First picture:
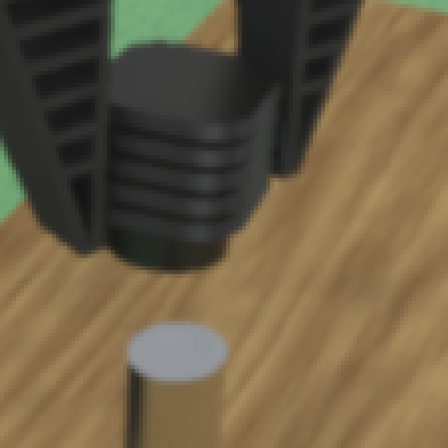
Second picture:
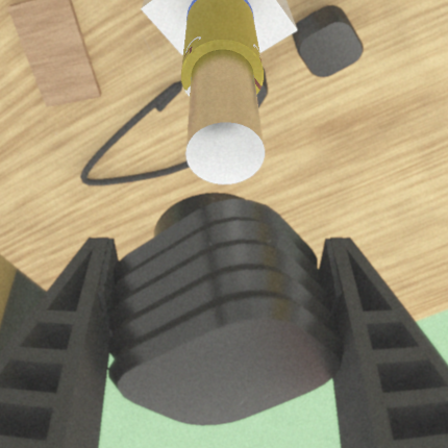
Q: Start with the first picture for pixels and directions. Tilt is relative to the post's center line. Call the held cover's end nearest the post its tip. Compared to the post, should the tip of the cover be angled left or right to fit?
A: Right.
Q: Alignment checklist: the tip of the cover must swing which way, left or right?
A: right
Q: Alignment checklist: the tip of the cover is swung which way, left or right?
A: left
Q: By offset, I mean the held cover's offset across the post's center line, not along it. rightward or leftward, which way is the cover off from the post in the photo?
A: leftward
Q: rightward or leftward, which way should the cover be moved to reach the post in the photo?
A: rightward
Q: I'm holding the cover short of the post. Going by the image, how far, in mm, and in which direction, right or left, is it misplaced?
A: 3.4 mm, left
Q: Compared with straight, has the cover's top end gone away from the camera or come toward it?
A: Away
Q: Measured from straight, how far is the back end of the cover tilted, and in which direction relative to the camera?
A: 4°, away from the camera
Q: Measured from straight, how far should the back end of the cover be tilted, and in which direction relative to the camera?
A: 4°, toward the camera
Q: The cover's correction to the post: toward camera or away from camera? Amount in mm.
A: Away from camera, 2.6 mm.
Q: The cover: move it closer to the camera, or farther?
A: Farther
